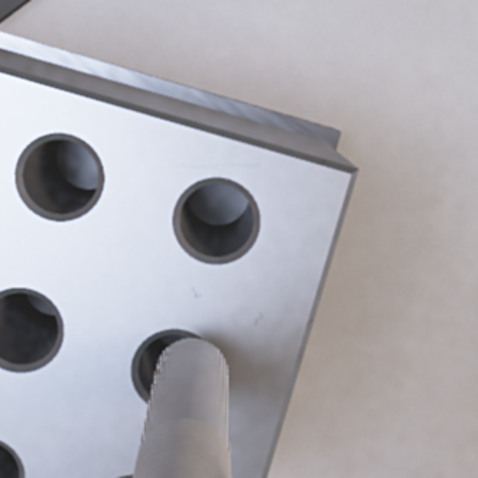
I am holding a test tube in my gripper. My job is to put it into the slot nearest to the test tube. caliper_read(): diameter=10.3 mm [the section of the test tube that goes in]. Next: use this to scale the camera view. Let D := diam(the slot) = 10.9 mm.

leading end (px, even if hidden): (192, 371)
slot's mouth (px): (174, 371)

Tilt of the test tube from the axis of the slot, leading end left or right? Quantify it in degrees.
left, 0.3°
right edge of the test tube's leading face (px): (224, 371)
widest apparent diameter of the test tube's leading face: 65 px
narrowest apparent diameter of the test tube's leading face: 62 px
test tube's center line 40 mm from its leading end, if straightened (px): (182, 463)

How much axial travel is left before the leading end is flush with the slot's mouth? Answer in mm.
Hard to tell when looking along the axis: probably 2 to 21 mm. A look from the side would help.

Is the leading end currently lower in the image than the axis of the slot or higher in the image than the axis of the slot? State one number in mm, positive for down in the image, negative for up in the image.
-1

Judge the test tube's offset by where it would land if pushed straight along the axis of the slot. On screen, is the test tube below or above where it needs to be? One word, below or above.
above
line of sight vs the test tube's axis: 14.5°
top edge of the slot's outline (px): (173, 335)

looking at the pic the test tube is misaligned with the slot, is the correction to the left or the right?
to the left

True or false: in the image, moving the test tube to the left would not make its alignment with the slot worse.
True
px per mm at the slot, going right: 6.8
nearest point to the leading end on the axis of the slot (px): (172, 381)
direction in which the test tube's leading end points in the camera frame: [-0.07, -0.17, 0.98]
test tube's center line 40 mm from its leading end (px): (183, 462)
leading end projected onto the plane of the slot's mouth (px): (193, 361)
